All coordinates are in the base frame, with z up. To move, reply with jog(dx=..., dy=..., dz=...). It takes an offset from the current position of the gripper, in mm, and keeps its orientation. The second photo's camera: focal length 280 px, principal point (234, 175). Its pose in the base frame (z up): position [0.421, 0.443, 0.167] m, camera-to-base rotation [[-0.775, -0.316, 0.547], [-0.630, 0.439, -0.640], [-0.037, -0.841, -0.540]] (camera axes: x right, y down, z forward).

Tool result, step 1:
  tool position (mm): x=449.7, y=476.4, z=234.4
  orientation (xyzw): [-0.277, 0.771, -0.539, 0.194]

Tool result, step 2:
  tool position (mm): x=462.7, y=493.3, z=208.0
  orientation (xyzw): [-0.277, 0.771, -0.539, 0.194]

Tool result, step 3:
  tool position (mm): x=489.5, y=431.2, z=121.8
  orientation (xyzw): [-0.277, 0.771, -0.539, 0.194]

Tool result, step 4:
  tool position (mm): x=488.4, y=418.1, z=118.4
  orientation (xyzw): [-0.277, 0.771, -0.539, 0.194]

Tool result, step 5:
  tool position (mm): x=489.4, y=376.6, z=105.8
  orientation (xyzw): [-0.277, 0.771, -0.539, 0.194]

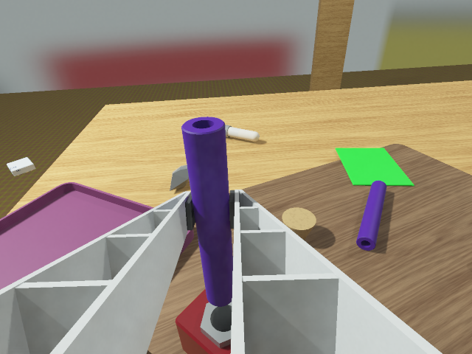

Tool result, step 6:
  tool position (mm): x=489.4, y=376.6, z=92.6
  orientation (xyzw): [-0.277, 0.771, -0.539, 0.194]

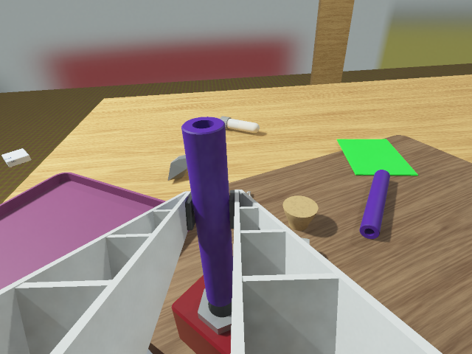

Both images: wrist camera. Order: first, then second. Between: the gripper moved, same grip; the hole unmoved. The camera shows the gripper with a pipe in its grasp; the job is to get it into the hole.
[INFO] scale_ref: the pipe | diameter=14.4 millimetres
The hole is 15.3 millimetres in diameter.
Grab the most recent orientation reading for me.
[-0.277, 0.771, -0.539, 0.194]
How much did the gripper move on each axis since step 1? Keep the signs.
x=39.7, y=-99.8, z=-141.8
